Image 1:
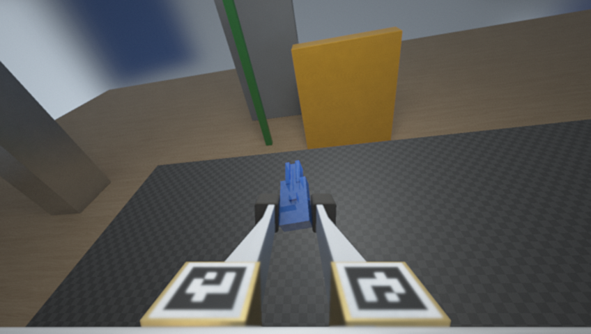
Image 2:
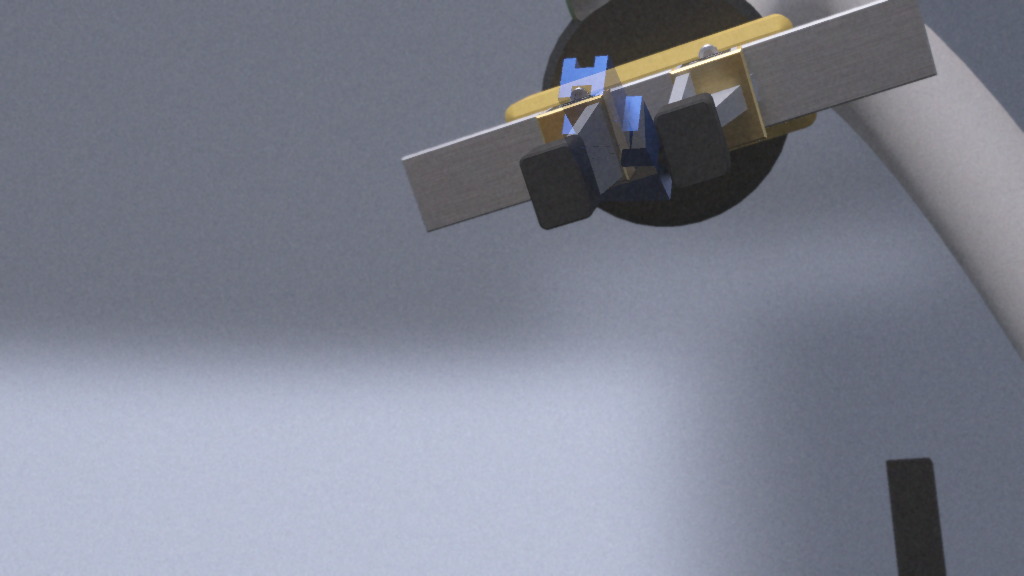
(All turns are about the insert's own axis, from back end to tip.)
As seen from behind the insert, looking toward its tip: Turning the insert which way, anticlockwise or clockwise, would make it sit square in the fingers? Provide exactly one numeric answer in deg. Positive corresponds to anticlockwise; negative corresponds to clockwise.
-16
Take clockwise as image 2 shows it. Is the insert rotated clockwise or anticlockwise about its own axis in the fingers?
clockwise
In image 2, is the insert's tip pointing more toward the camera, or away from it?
toward
